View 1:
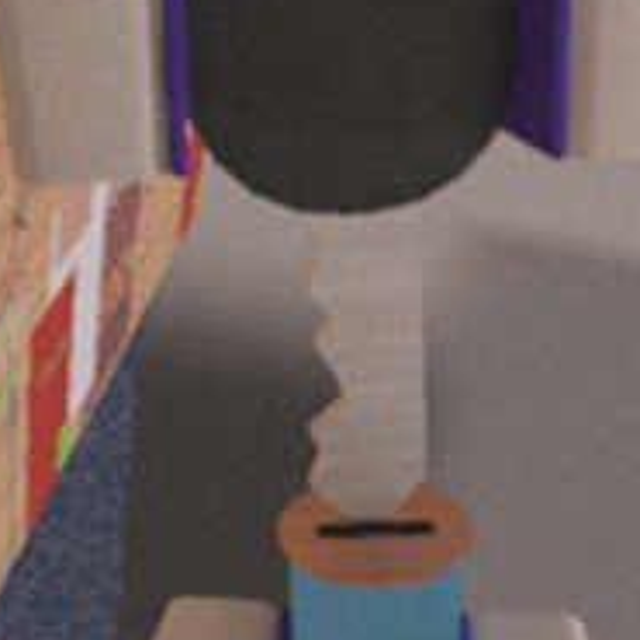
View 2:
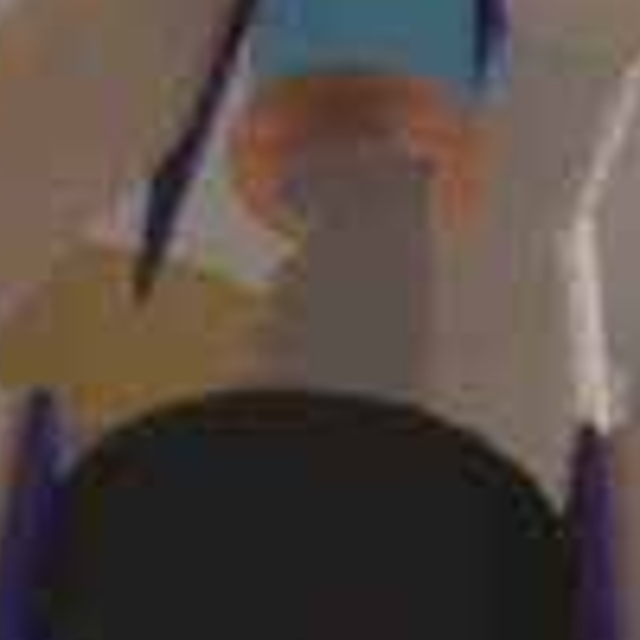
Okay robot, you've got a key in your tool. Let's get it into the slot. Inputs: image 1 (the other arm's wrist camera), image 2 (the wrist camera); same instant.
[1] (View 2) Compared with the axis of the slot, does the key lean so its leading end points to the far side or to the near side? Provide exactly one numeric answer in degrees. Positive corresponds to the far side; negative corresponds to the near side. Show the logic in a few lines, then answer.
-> If it were straight, the key would be seen about 41° from end-on
It's seen about 34° from end-on
Its tail end leans 41 - 34 = 7° to the near side, so its leading end points to the far side
Answer: 7
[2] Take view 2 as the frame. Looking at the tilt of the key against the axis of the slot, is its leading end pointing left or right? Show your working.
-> Leading end at (353, 140)
30 mm back along its center line: (313, 507)
If it were straight, that would be at (333, 561)
The difference has a component of 21.9 px left
At about 21.77 px/mm, that's 21.9 / 21.77 = 1.0 mm
Its tail end leans asin(1.0 / 30) = 2° that way, so its leading end points right
Answer: right
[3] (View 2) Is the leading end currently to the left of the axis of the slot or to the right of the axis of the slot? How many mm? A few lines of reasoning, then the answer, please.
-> Leading end at (353, 140), slot at (355, 162)
Gap along the axis ≈ 0.3 mm
Pushed straight in, it lands at (353, 137)
Its miss has a component of 2.9 px left
Scale that way ≈ 17.72 px/mm
Offset = 2.9 / 17.72 = 0.2 mm
Answer: left, 0.2 mm
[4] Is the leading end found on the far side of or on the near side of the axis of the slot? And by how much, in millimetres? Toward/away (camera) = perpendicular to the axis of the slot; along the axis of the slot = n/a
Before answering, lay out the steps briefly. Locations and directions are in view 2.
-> View 2: leading end at (353, 140), slot at (355, 162)
View 1: leading end at (368, 513), slot at (376, 529)
Let g be the gap along the axis, d the offset away from view 2's camera, and s the offset to the right in view 2
s ≈ -0.2 mm
In view 2 it looks -1.2 mm out along the axis: 0.66 g + 0.75 d = -1.2
In view 1 it looks 1.2 mm out along the axis: 0.83 g - 0.54 d + 0.14 s = 1.2
Solving: g = 0.3 mm, d = -1.8 mm
Answer: near side, 1.8 mm
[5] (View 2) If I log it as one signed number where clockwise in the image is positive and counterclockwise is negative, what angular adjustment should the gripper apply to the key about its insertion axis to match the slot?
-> 6°
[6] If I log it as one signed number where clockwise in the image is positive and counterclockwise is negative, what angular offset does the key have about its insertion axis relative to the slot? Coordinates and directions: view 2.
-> -6°
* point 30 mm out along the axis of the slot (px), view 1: (387, 138)
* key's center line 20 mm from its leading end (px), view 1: (357, 257)
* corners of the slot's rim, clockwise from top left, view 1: (315, 523), (433, 519), (437, 535), (317, 539)
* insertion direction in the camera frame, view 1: [-0.01, 0.92, 0.40]
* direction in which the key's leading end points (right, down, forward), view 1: [0.05, 0.95, 0.29]
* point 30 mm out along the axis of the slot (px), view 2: (335, 580)
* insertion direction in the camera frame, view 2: [0.05, -0.59, 0.81]
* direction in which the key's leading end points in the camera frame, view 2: [0.08, -0.49, 0.87]
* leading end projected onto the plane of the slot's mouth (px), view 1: (368, 516)
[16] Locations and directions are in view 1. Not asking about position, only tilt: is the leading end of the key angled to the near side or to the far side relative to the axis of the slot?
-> near side
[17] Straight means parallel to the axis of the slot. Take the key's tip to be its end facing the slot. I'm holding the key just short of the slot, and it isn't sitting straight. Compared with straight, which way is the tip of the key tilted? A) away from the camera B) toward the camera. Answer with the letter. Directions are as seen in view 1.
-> B
